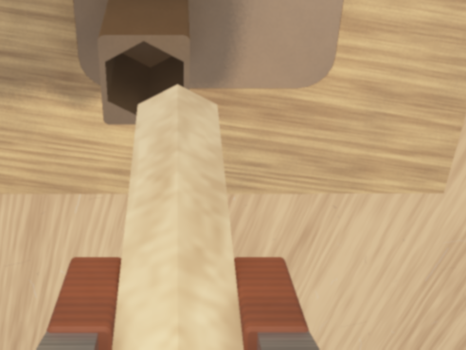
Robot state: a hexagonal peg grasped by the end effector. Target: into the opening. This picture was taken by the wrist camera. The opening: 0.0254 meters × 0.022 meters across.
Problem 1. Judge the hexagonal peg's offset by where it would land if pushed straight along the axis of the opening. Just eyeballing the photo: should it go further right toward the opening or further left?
It should go further left.
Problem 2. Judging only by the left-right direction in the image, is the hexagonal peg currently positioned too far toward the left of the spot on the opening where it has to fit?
No
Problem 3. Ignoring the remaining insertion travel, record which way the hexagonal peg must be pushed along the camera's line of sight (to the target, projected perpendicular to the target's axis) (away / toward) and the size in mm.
Away, 4 mm
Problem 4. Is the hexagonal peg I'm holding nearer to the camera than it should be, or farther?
It's nearer than it should be.
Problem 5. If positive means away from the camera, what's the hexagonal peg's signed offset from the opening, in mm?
-4 mm
